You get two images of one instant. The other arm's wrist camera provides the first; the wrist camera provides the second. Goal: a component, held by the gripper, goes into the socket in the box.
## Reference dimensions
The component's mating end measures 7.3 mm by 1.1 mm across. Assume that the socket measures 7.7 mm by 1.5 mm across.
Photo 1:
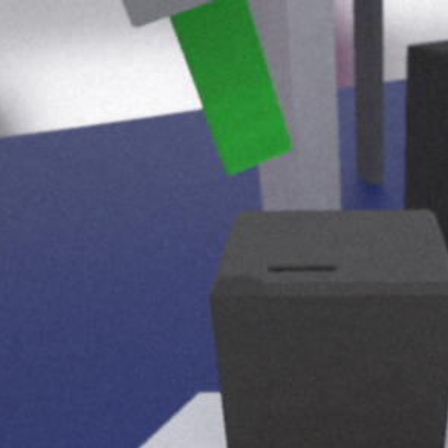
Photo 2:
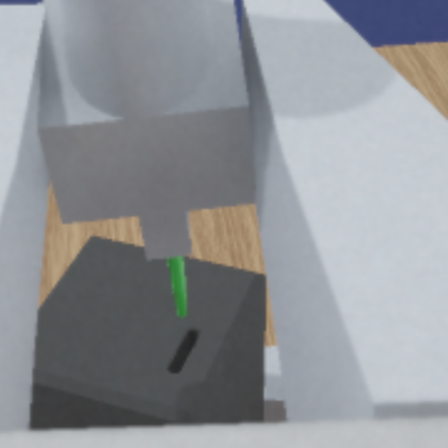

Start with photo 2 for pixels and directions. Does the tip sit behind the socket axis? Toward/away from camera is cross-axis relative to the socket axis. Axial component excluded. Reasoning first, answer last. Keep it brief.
Photo 2: tip at [180, 290], socket at [184, 349]
Photo 1: tip at [260, 161], socket at [301, 268]
Let g be the gap along the axis, d the offset away from photo 2's camera, and s the offset to the right in photo 2
s ≈ -0.3 mm
In photo 2 it looks 6.2 mm out along the axis: 0.74 g + 0.67 d = 6.2
In photo 1 it looks -3.9 mm across the axis (right is positive): 0.95 d + 0.31 s = -3.9
Solving: g = 12.0 mm, d = -4.0 mm
So: No
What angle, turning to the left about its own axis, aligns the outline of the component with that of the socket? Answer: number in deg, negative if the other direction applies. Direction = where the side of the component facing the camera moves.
+23
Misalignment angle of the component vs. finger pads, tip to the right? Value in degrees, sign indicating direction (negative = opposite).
+6
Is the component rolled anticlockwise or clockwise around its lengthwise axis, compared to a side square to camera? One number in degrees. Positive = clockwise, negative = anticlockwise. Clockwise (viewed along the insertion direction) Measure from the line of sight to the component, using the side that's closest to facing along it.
+5
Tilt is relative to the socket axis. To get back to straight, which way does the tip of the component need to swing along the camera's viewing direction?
Toward the camera
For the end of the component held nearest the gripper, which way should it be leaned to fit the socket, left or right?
right
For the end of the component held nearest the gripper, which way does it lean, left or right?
left
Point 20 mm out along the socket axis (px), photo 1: [295, 73]
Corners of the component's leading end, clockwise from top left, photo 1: [226, 174], [290, 148], [293, 149], [229, 176]
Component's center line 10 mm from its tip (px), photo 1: [224, 56]
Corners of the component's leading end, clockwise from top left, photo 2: [173, 263], [184, 262], [187, 317], [177, 318]
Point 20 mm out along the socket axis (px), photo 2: [181, 208]
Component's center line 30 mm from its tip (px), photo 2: [147, 94]
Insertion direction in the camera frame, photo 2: [0.03, 0.90, 0.44]
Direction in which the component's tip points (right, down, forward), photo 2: [0.12, 0.75, 0.65]
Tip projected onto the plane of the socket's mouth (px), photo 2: [182, 374]
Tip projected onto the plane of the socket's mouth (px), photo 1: [267, 272]
